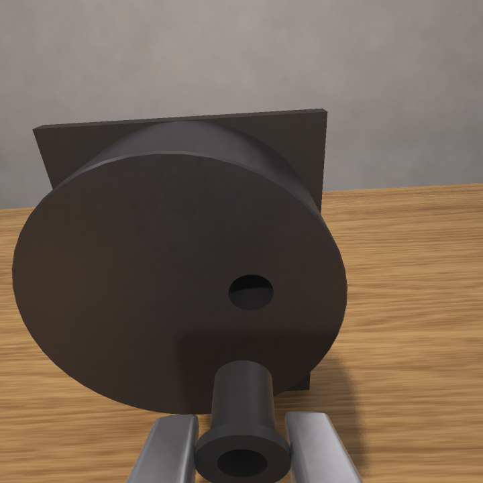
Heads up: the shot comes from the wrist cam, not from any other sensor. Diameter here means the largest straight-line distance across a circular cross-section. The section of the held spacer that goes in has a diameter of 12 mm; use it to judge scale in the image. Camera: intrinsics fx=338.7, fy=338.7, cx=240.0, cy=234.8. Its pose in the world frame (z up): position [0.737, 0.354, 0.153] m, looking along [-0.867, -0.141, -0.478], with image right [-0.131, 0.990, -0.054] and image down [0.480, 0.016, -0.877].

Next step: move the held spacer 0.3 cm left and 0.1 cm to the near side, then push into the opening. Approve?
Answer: No. That move goes the wrong way. Move the held spacer 0.3 cm right and 0.1 cm to the near side. Then guide it straight in.
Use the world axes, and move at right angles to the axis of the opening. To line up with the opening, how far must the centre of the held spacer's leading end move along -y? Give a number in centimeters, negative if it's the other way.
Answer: -0.3
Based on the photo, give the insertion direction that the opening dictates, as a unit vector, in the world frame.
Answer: [-0.99, -0.15, 0.00]
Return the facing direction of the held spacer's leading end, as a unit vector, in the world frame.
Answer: [-0.99, -0.11, 0.00]
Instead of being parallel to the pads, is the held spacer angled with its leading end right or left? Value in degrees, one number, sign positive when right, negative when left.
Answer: 2.0
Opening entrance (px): (251, 293)
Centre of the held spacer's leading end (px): (243, 380)
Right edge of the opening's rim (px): (273, 292)
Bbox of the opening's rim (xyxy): [228, 274, 273, 310]
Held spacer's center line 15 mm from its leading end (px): (242, 455)
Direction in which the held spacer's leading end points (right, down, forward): [0.02, -0.48, 0.88]
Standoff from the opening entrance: 2.8 cm
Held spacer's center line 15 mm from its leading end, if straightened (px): (245, 455)
